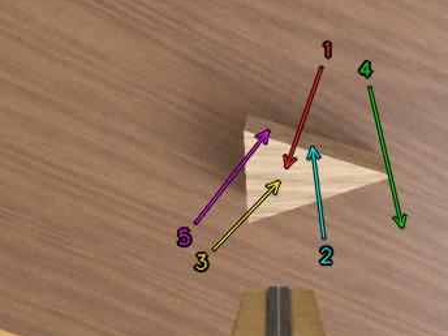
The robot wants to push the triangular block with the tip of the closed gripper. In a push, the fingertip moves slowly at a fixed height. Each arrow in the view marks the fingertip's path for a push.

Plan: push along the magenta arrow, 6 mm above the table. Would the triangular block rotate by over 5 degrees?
Yes
